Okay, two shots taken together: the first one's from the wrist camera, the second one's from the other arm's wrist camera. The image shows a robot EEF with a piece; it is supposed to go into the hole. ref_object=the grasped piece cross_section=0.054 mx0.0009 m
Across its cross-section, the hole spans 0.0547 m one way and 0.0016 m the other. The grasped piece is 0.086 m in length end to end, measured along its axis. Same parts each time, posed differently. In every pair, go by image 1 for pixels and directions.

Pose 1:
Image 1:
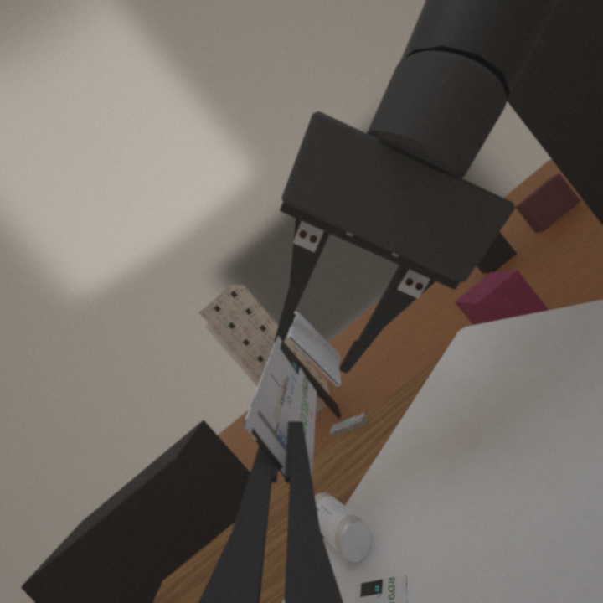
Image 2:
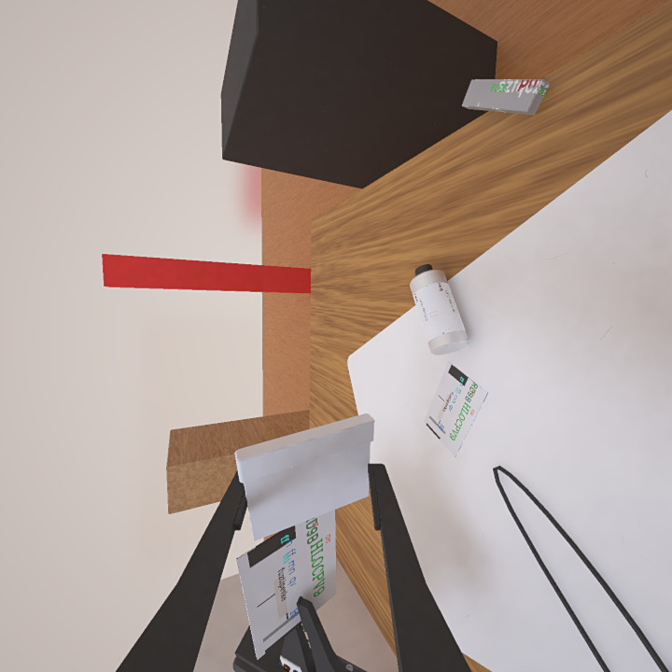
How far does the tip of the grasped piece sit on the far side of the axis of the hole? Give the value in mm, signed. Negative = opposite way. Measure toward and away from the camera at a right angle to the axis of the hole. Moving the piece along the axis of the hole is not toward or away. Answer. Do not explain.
-1.7

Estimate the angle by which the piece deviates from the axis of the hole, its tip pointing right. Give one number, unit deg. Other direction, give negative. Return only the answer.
0

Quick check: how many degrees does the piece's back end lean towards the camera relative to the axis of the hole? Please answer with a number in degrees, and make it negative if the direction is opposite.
-1

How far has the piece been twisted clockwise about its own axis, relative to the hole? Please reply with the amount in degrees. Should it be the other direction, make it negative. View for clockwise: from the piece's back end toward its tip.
12
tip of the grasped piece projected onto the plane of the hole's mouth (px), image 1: (298, 357)
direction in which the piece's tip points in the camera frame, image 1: [0.08, -0.32, 0.94]
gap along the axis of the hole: 10.4 mm

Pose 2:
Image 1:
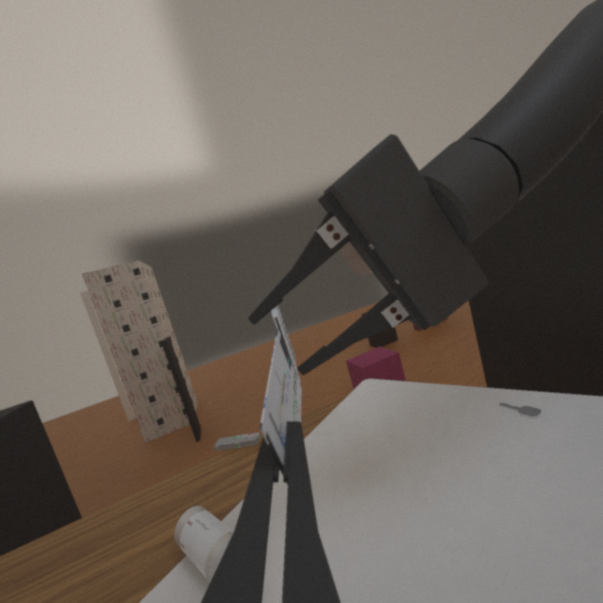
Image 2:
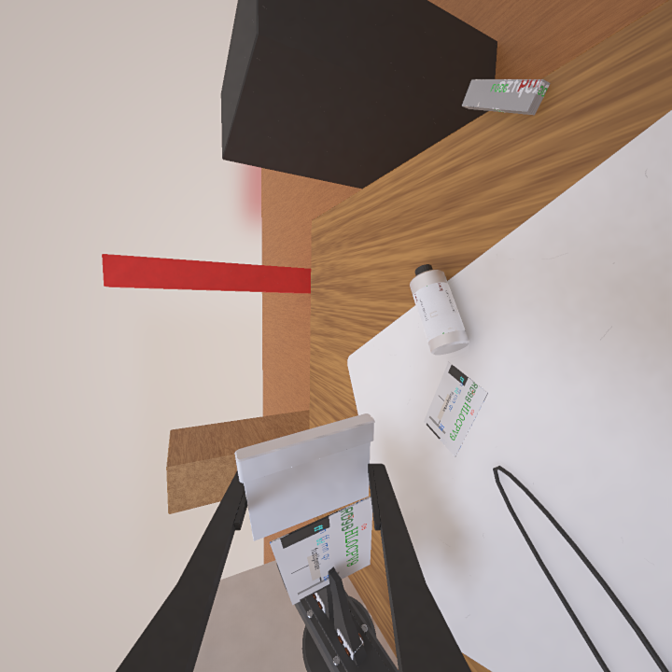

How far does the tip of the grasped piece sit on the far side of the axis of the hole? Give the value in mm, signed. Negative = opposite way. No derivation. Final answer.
5.0

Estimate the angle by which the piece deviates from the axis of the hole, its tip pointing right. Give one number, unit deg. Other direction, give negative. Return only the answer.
10

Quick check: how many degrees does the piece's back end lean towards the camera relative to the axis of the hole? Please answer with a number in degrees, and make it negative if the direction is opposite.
-7

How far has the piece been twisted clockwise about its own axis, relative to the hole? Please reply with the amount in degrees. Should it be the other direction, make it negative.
-1
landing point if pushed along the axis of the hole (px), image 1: (289, 356)
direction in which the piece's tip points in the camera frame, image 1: [0.00, -0.39, 0.92]
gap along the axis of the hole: 5.3 mm

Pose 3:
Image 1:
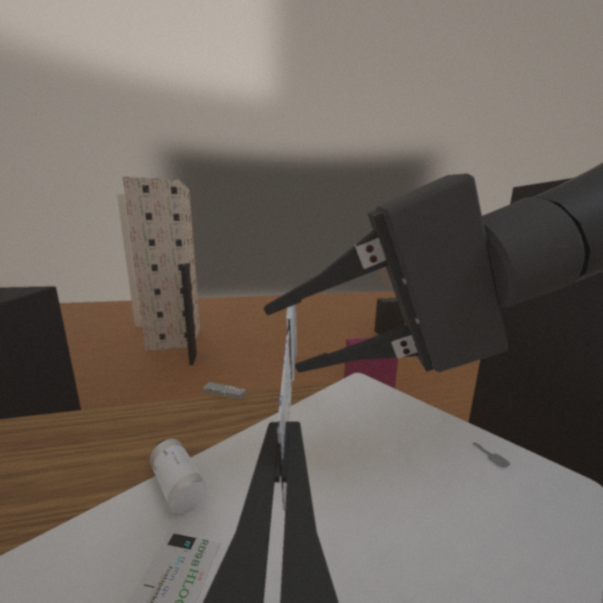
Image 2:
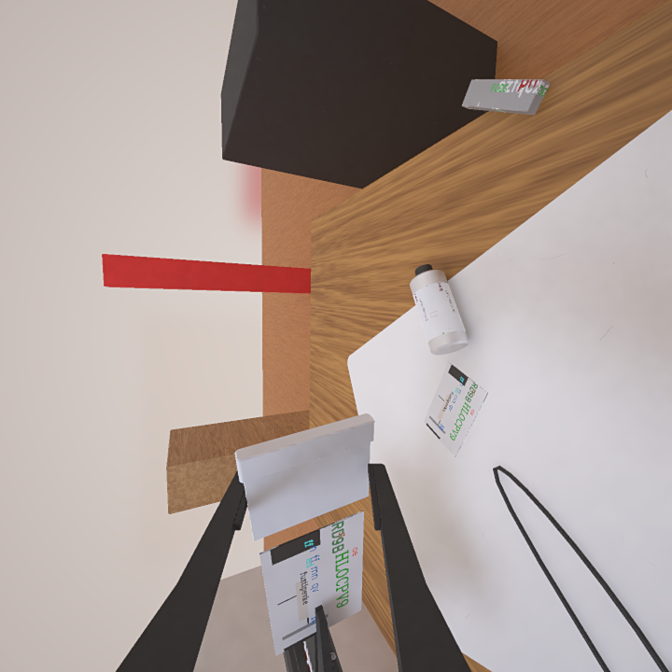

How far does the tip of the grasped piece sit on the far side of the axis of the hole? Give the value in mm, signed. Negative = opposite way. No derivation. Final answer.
0.0

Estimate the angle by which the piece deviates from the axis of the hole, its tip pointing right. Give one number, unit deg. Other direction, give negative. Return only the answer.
0

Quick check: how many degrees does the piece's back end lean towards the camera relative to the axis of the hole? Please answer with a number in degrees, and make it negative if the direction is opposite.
0

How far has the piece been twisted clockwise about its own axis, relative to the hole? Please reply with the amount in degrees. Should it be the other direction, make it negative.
0
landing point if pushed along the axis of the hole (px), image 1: (290, 351)
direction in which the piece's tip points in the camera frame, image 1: [0.00, -0.39, 0.92]
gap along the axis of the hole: 11.5 mm

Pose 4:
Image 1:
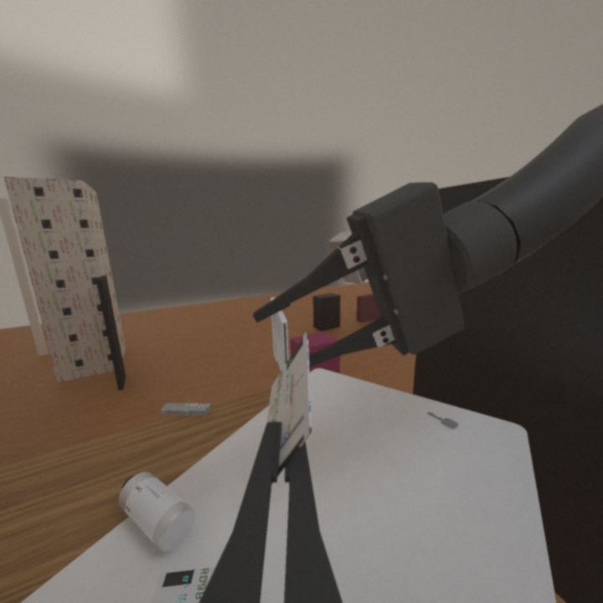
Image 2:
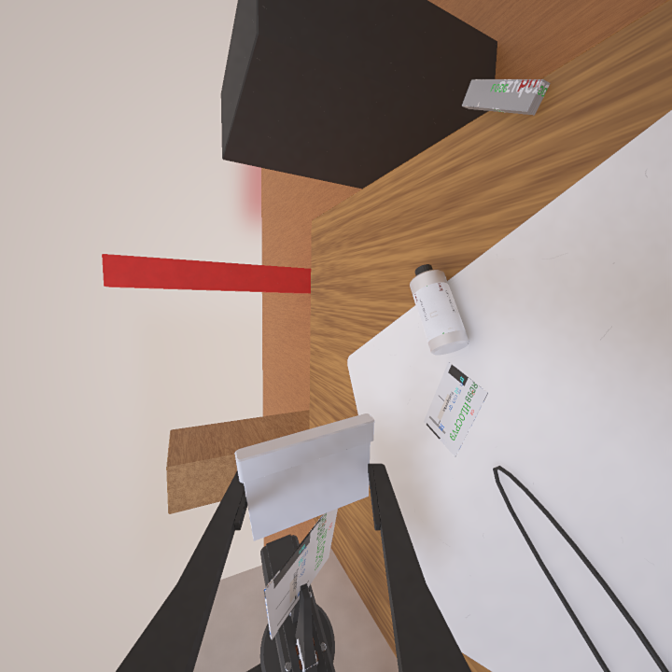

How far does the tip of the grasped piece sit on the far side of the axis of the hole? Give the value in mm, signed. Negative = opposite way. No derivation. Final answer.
-4.2

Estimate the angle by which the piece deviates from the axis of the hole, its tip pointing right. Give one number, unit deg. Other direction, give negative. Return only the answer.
14

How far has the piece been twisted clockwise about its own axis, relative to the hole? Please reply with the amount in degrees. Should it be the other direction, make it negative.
30
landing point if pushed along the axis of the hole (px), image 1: (285, 350)
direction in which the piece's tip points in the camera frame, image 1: [0.00, -0.39, 0.92]
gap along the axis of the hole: 13.5 mm

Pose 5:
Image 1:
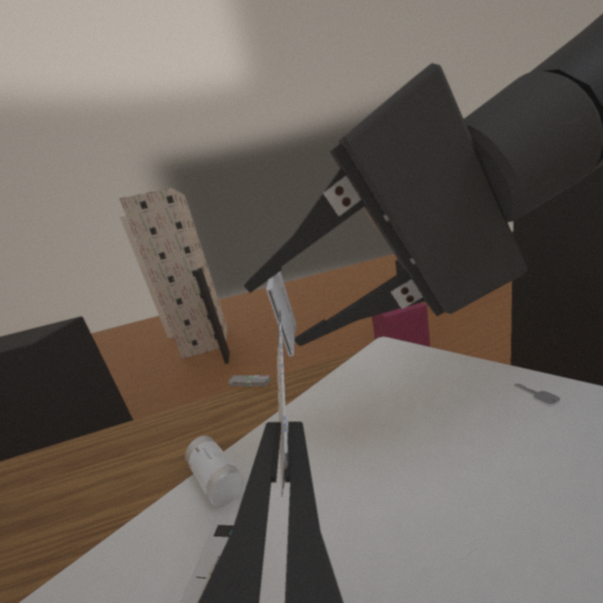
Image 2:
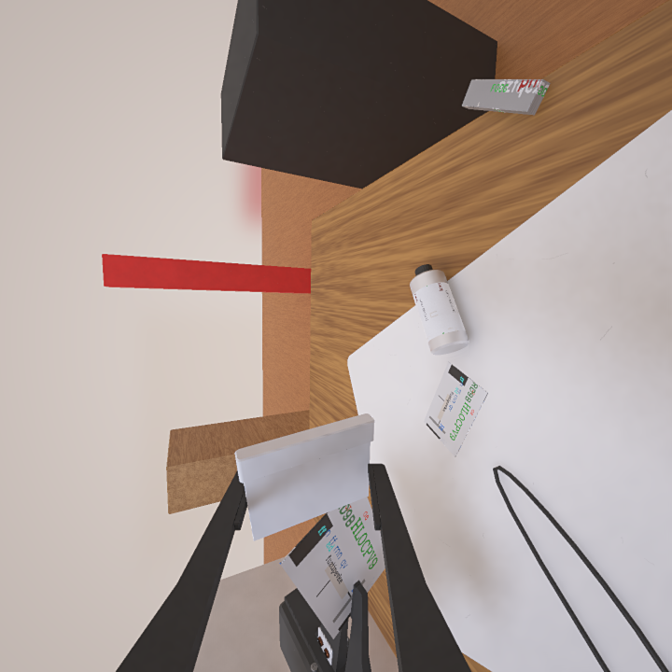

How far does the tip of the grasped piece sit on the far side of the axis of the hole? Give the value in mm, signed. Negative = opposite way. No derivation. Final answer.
6.0

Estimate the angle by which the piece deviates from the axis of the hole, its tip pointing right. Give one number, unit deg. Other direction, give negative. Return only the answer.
-6

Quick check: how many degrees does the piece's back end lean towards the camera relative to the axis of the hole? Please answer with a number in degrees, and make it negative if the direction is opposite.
-15

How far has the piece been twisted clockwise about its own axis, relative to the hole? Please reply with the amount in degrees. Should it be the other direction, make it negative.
18
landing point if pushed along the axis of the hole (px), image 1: (279, 332)
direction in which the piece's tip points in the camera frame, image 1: [-0.09, -0.67, 0.73]
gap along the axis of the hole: 8.0 mm
